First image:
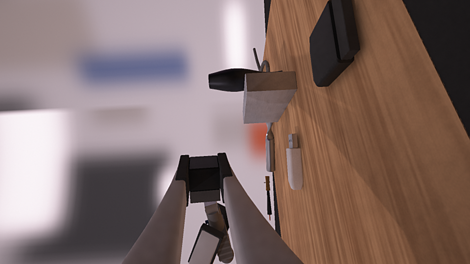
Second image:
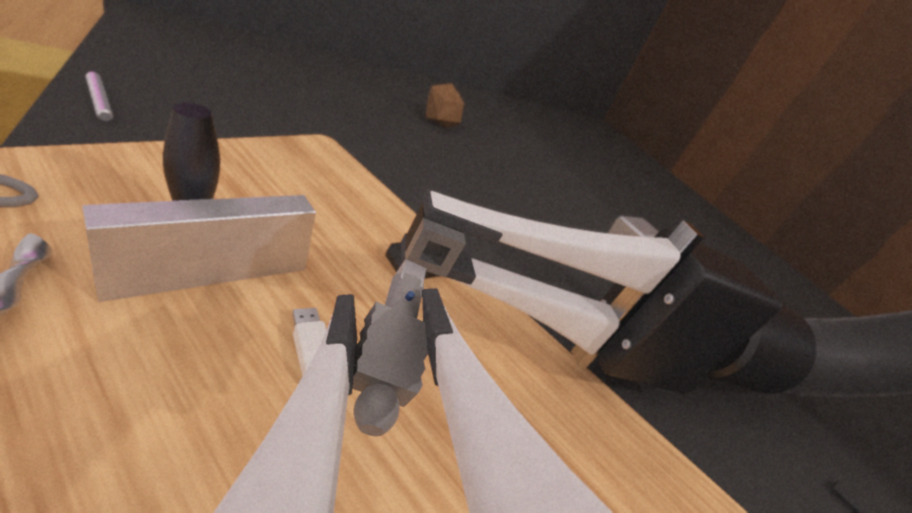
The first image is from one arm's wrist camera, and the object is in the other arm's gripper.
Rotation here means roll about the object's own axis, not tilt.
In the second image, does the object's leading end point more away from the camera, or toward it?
Away
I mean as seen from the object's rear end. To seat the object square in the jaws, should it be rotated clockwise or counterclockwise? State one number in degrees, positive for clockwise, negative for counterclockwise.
-25.2
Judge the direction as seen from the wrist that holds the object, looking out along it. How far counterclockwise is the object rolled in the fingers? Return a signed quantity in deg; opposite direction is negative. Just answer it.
-25.2
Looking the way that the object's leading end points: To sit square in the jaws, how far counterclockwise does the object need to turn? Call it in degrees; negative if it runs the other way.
25.2
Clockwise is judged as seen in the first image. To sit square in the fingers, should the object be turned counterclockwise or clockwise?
Clockwise
